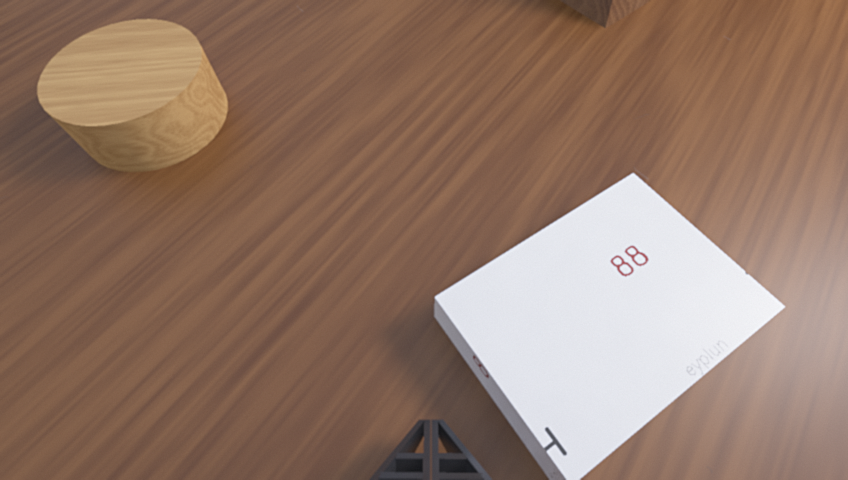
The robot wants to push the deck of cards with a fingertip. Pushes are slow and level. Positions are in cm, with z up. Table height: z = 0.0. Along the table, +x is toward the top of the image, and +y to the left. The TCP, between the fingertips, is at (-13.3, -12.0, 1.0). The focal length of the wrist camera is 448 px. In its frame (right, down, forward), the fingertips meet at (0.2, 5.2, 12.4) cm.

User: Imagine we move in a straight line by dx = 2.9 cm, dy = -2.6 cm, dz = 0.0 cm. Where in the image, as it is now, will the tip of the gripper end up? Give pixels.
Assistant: (513, 326)

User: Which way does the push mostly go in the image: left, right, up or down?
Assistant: up

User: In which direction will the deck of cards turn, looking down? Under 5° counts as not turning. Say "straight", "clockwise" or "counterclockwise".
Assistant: clockwise

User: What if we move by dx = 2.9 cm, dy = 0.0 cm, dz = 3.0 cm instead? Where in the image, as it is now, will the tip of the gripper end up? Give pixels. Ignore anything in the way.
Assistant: (430, 285)

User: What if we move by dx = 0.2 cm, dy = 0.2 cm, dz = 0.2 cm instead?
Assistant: (423, 417)

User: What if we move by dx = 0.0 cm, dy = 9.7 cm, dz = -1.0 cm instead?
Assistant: (105, 431)

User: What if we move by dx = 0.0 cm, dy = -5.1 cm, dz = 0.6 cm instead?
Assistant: (624, 423)

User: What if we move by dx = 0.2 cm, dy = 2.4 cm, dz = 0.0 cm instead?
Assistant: (344, 419)
